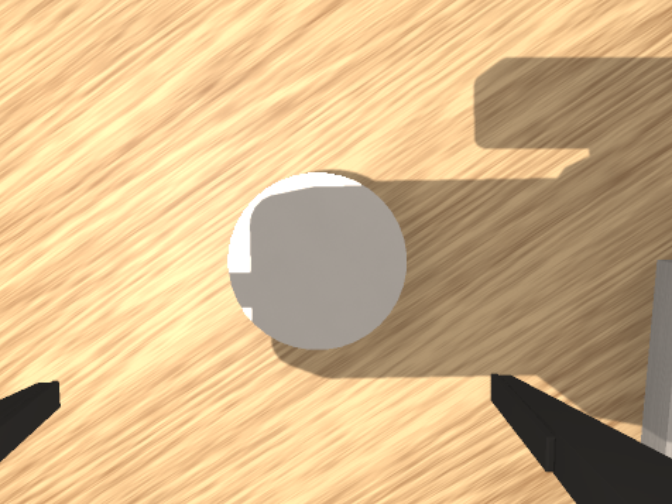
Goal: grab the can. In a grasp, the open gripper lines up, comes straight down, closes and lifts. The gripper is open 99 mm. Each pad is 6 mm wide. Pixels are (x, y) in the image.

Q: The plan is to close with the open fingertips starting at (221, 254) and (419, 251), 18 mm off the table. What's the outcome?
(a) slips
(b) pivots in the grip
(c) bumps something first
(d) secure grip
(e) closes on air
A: d
